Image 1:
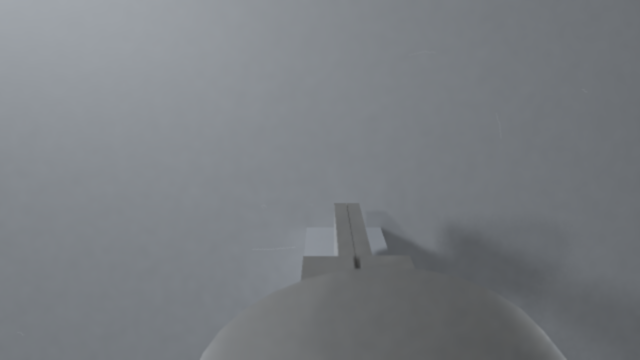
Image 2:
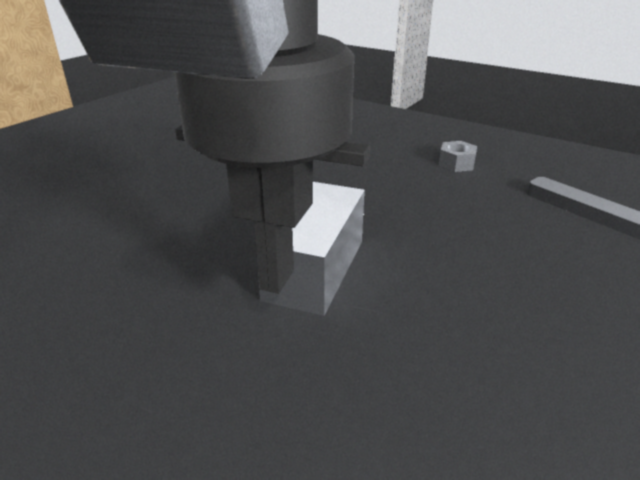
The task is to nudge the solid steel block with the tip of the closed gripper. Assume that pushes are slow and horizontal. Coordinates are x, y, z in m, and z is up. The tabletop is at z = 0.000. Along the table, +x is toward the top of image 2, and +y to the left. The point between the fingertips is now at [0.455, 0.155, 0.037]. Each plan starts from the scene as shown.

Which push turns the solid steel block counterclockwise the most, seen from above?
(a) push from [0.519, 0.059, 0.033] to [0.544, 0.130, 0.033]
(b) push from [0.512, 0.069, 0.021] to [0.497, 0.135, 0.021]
(a)
